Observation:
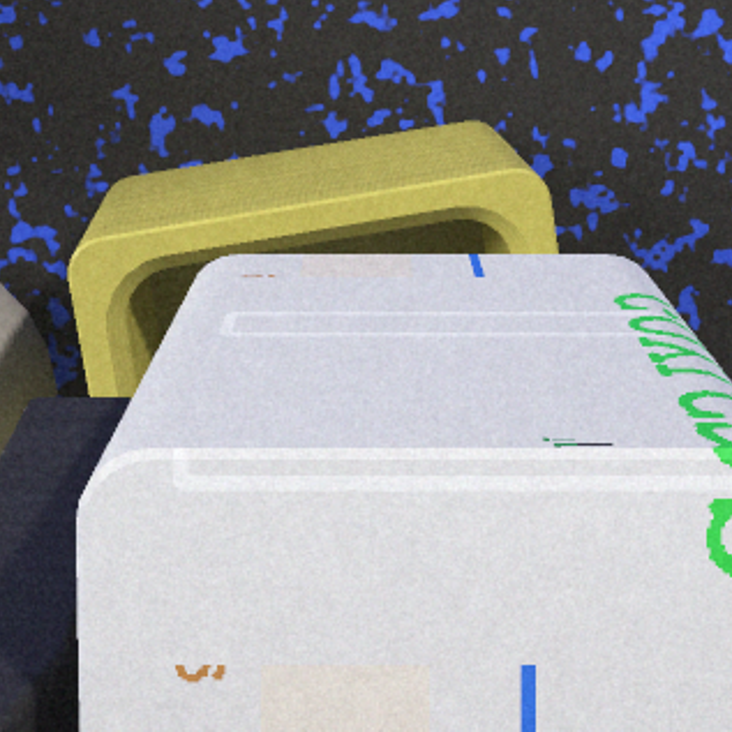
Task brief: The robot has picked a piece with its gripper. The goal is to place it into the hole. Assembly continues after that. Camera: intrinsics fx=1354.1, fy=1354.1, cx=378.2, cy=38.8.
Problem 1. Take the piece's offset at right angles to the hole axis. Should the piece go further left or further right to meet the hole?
left
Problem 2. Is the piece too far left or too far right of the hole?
right
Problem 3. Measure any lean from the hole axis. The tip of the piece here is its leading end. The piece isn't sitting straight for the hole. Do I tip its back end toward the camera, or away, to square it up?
Away
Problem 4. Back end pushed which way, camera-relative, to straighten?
Away from the camera.
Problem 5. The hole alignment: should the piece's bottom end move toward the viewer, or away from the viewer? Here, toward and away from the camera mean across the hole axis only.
Away
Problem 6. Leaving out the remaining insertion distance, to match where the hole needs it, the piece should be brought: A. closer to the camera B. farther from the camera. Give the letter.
B
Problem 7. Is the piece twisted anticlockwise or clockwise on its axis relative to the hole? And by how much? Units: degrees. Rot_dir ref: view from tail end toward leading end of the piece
Clockwise, 9°
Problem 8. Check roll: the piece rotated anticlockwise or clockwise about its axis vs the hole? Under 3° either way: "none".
Clockwise
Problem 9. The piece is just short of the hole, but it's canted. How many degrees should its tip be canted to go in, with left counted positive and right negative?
+4°
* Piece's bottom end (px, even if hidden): [421, 480]
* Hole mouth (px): [344, 436]
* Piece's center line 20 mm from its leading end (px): [429, 583]
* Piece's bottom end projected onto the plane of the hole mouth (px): [391, 361]
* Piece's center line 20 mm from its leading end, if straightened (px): [449, 588]
